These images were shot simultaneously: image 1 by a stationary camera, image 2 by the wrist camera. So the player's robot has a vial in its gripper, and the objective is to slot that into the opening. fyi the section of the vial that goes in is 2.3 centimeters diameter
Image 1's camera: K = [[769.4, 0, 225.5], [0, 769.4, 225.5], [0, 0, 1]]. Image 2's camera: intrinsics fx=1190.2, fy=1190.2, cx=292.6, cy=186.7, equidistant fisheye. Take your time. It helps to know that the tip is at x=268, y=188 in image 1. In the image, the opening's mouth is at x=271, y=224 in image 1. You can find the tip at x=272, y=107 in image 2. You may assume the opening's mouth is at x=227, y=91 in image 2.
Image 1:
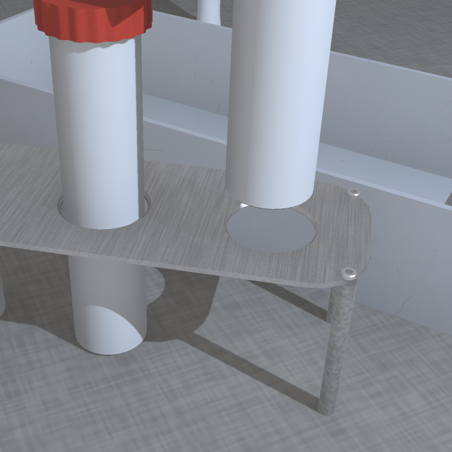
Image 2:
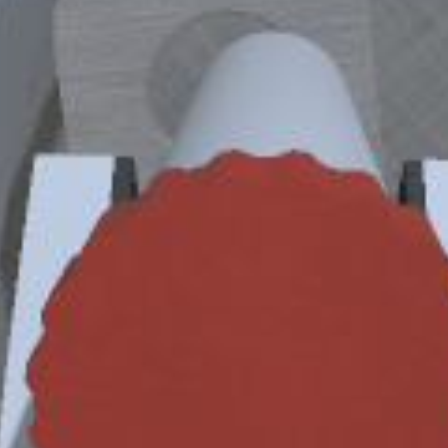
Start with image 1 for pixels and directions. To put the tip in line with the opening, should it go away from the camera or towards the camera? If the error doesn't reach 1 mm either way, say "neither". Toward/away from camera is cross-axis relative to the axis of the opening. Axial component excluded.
away
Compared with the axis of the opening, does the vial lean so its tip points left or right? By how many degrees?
0 deg
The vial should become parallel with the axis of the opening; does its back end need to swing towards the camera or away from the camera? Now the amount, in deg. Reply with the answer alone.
0 deg
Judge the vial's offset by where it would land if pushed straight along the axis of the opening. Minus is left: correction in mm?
1.4 mm
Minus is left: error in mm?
-1.4 mm
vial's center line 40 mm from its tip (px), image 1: x=281, y=40
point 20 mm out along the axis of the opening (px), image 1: x=276, y=162
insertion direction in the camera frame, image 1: [-0.04, 0.83, 0.56]
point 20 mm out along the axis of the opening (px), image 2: x=222, y=111
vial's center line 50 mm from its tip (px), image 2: x=270, y=182
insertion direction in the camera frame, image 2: [-0.02, -0.22, 0.97]
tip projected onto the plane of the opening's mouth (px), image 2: x=272, y=92
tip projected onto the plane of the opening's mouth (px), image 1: x=264, y=238
